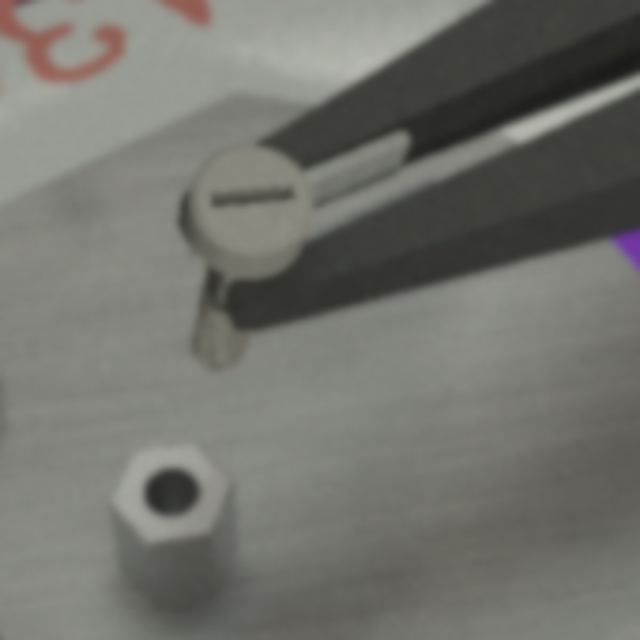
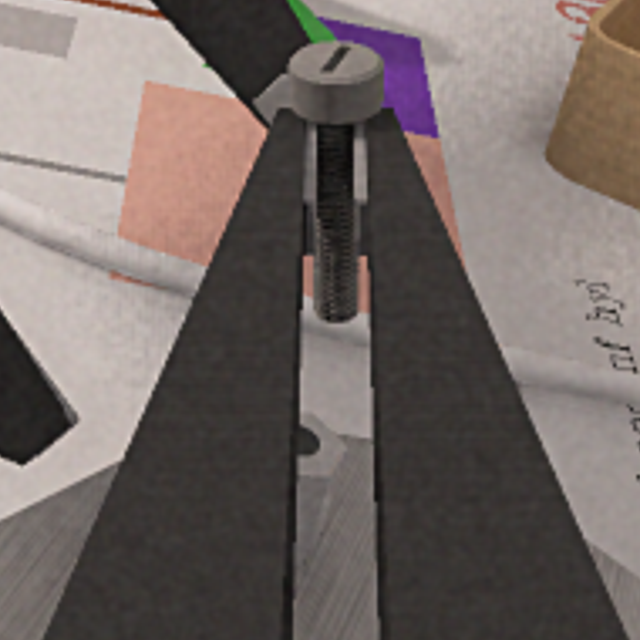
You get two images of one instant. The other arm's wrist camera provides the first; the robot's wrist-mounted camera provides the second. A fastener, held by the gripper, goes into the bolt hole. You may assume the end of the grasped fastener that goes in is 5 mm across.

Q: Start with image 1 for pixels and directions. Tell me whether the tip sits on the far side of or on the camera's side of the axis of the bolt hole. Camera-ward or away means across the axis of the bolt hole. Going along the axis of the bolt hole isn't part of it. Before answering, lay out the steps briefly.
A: Image 1: tip at (218, 347), bolt hole at (171, 491)
Image 2: tip at (336, 311), bolt hole at (296, 440)
Let g be the gap along the axis, d the offset away from image 1's camera, and s the offset to the right in image 1
s ≈ 5.5 mm
In image 1 it looks 12.5 mm out along the axis: 0.5 g + 0.86 d - 0.03 s = 12.5
In image 2 it looks 14.0 mm out along the axis: 0.79 g - 0.15 d - 0.59 s = 14.0
Solving: g = 22.2 mm, d = 1.8 mm
Answer: far side
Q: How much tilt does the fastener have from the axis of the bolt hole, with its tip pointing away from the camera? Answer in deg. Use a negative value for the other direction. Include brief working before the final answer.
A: Tip at (218, 347)
30 mm back along its center line: (252, 196)
If it were straight, that would be at (205, 130)
The difference has a component of 62.7 px towards the camera
At about 9.94 px/mm, that's 62.7 / 9.94 = 6.3 mm
Its rear end leans asin(6.3 / 30) = 12° that way, so its tip points away from the camera
Answer: 12
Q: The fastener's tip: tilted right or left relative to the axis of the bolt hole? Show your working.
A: Tip at (218, 347)
30 mm back along its center line: (252, 196)
If it were straight, that would be at (205, 130)
The difference has a component of 40.1 px right
At about 12.97 px/mm, that's 40.1 / 12.97 = 3.1 mm
Its rear end leans asin(3.1 / 30) = 6° that way, so its tip points left
Answer: left
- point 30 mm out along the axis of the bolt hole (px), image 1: (153, 318)
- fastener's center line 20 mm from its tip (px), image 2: (336, 147)
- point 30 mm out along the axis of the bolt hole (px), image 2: (357, 222)
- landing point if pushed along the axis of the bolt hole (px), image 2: (290, 471)
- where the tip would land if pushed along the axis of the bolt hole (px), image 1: (225, 471)
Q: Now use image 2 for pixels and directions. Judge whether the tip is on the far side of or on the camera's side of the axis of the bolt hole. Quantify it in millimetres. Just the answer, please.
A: 5.8 mm to the camera's side
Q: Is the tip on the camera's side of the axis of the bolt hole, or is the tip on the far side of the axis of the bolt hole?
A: camera's side
